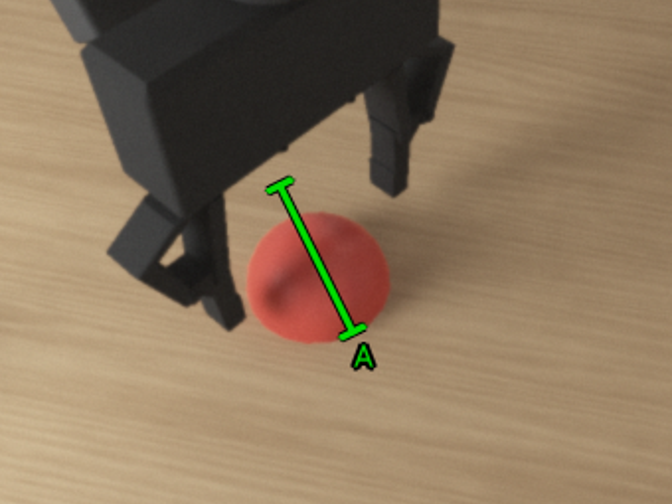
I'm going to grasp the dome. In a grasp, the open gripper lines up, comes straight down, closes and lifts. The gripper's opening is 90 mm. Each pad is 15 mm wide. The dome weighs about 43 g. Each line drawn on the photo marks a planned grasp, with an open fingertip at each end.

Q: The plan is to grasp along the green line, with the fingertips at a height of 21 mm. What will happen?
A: It slips out of the fingers as they lift.
